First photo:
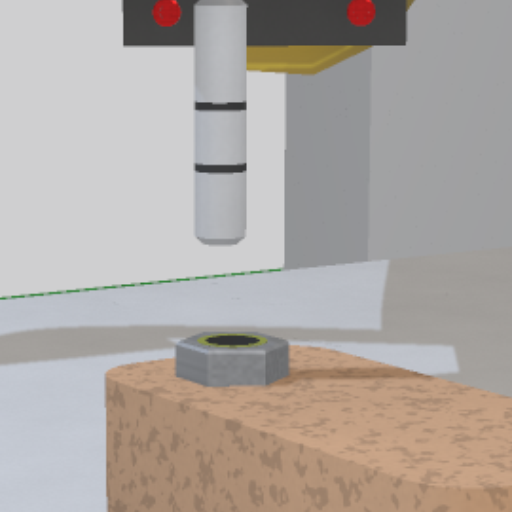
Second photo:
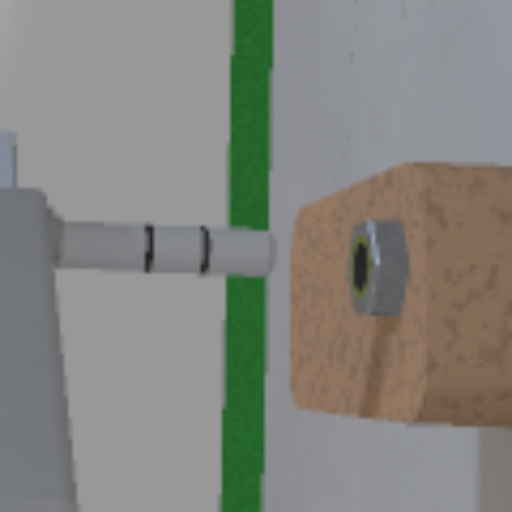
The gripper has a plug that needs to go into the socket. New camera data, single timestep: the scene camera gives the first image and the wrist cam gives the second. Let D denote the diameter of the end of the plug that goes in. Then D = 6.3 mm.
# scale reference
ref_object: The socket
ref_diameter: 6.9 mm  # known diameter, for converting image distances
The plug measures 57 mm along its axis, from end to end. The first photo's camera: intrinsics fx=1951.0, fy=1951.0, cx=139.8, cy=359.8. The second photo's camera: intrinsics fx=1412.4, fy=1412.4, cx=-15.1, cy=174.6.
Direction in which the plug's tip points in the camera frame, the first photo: [0.01, 0.98, 0.20]
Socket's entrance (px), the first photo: x=232, y=340
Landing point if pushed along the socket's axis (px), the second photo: x=362, y=257

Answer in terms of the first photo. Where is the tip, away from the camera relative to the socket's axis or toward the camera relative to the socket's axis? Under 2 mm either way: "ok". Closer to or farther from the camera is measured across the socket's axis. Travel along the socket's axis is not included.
ok
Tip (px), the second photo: x=272, y=253
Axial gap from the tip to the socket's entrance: 12.3 mm
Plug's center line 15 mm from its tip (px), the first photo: x=220, y=121
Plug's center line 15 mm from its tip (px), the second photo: x=161, y=249
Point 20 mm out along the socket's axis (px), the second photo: x=213, y=260

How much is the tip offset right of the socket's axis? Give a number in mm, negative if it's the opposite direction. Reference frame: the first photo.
-1.5

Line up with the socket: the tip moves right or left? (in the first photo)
Right
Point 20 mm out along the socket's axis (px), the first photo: x=233, y=181
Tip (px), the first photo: x=220, y=243
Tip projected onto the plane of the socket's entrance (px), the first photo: x=220, y=340
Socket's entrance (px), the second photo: x=360, y=267
